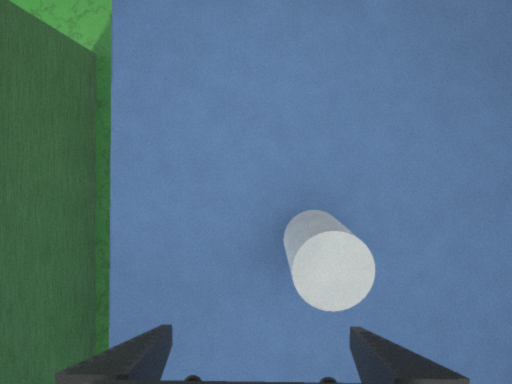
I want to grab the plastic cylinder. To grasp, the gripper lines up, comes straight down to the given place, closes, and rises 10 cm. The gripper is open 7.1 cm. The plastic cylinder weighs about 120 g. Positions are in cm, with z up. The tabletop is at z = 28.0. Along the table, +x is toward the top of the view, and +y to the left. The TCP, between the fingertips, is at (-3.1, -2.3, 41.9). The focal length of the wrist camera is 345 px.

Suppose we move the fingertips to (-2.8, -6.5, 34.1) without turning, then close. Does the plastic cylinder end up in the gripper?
Yes

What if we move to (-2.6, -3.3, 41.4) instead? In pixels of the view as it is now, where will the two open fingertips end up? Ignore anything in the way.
(199, 315) and (371, 317)

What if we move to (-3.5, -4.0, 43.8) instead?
(209, 373) and (415, 375)

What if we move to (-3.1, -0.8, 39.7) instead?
(154, 309) and (306, 311)

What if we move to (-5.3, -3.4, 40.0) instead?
(208, 358) and (363, 360)
